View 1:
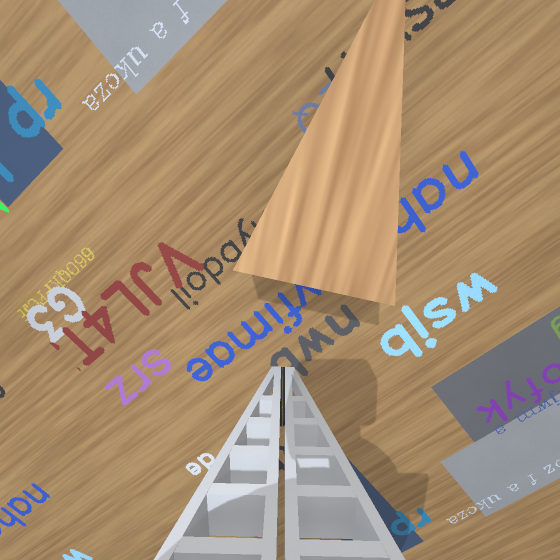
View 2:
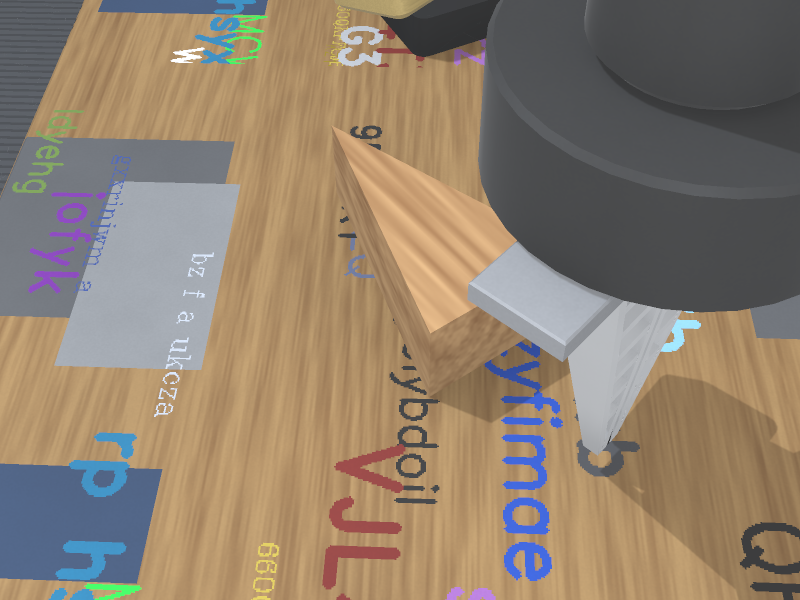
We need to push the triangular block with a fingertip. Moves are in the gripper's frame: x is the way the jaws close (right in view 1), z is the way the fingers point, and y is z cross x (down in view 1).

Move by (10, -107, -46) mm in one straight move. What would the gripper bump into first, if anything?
The triangular block

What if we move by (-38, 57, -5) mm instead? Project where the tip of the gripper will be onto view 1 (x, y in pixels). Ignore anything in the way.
(204, 478)

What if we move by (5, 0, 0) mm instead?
(292, 371)
